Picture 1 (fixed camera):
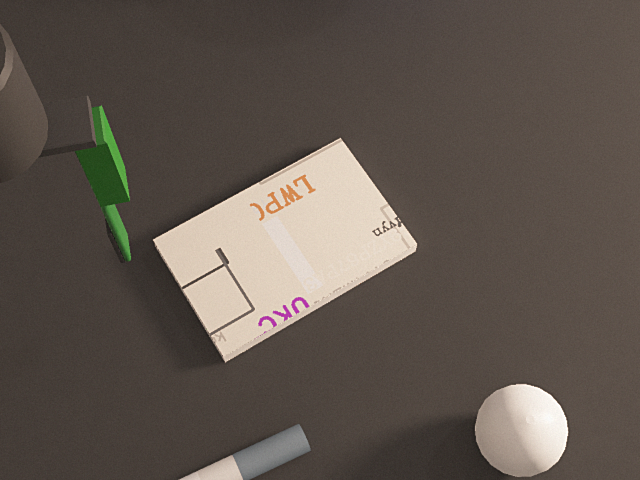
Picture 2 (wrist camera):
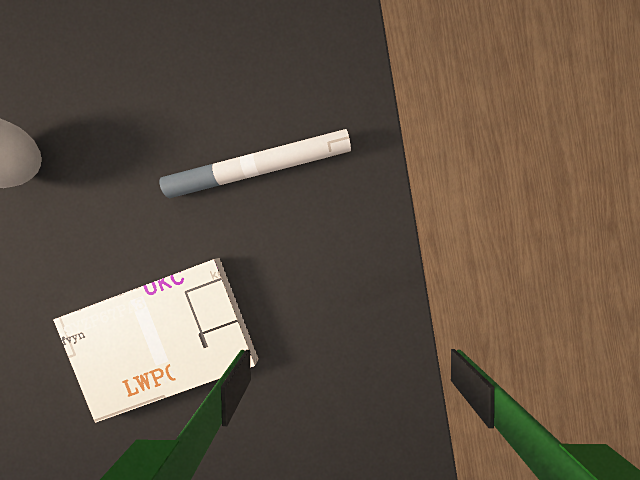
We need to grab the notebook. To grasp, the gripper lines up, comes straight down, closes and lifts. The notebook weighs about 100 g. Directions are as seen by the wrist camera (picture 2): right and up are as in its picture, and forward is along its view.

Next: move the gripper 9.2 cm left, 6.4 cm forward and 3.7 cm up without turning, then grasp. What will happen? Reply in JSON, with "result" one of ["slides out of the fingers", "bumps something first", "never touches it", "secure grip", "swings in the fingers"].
{"result": "bumps something first"}

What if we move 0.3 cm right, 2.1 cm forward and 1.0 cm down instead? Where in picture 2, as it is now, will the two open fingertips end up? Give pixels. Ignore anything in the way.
(263, 366) and (439, 366)

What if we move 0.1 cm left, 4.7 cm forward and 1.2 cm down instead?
(266, 353) and (418, 353)

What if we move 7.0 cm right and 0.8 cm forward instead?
(377, 358) and (569, 358)

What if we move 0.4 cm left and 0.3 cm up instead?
(244, 359) and (443, 359)
